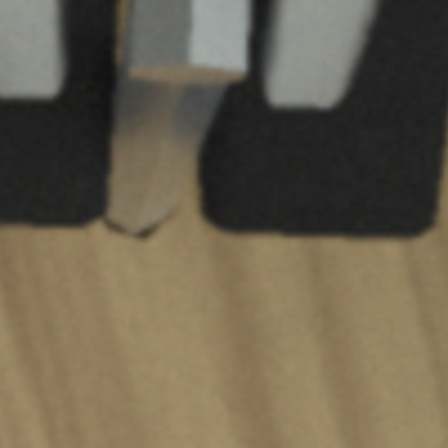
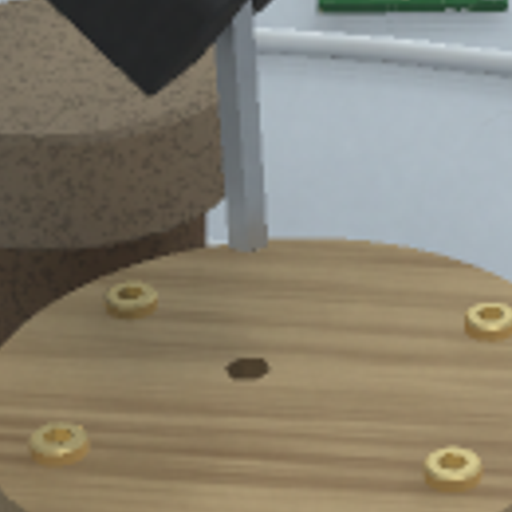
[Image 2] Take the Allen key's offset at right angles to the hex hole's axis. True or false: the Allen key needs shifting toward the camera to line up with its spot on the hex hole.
False

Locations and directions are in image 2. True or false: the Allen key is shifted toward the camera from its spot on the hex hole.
True

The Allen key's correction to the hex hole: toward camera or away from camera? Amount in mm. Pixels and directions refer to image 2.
Away from camera, 1.2 mm.

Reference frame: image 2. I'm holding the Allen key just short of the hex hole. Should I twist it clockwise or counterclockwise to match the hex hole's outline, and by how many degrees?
Counterclockwise, 16.0 degrees.

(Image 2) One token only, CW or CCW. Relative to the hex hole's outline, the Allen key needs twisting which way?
CCW

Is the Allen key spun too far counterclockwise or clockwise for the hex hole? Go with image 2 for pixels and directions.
Clockwise

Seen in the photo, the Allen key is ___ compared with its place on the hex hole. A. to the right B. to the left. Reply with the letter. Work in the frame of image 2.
A

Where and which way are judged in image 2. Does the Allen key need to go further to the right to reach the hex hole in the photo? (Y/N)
N

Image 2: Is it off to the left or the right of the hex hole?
right
